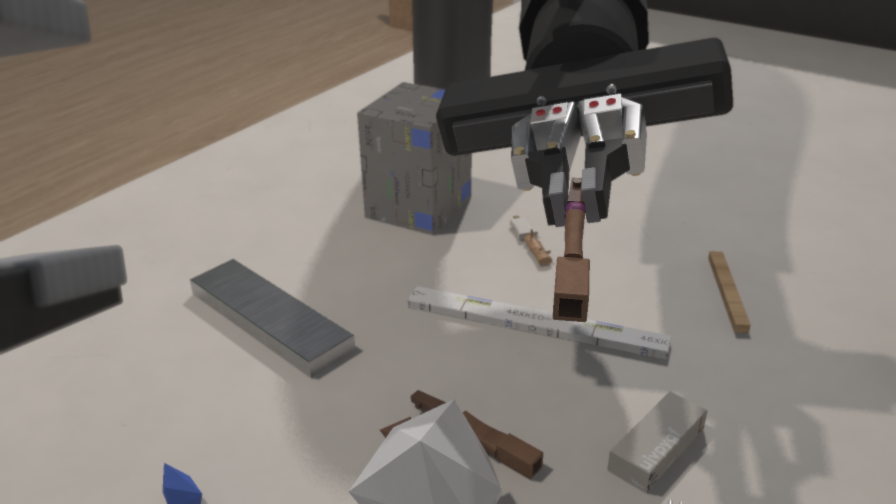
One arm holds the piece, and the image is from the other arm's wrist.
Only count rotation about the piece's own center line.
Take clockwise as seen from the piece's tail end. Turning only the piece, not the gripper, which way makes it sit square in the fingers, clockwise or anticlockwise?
clockwise
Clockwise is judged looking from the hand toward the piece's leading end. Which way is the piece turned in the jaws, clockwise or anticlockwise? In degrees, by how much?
anticlockwise, 13 degrees
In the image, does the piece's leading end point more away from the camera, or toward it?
toward
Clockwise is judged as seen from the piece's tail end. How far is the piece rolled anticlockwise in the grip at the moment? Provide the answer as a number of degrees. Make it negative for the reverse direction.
+13
